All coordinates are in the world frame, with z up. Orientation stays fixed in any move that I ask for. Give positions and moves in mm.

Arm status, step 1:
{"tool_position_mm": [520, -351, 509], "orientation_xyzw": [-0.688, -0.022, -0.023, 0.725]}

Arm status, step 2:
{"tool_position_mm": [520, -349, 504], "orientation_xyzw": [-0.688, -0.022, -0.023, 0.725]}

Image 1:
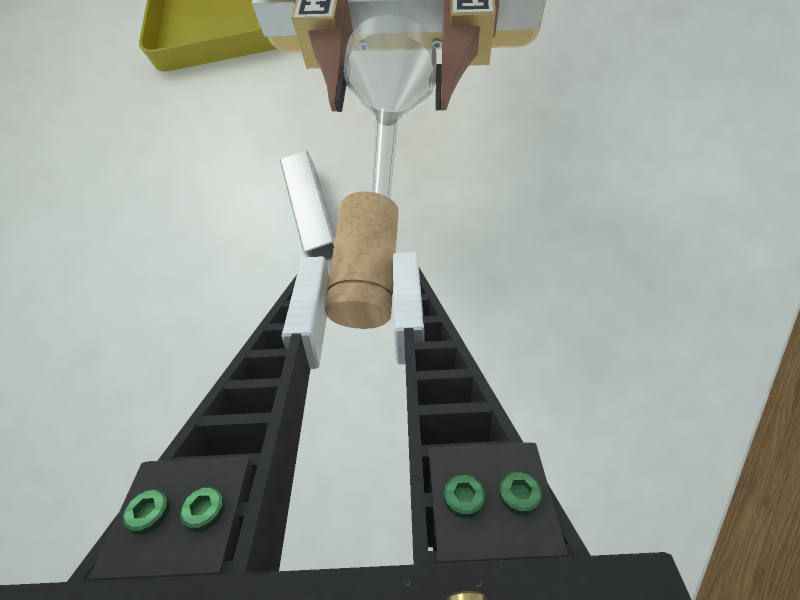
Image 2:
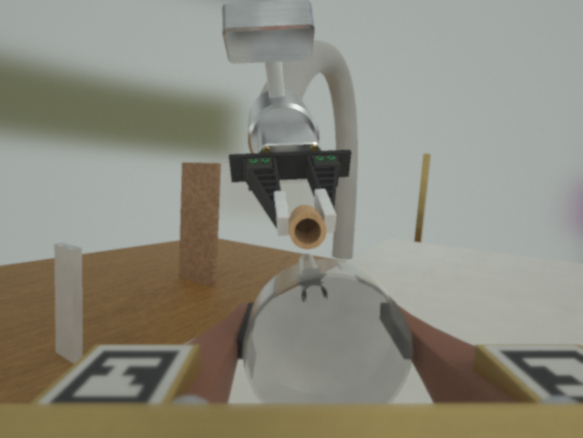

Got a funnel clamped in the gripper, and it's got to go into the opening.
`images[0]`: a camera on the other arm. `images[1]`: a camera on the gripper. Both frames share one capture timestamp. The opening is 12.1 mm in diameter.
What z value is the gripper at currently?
504

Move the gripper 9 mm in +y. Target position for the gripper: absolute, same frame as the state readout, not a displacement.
[520, -340, 504]
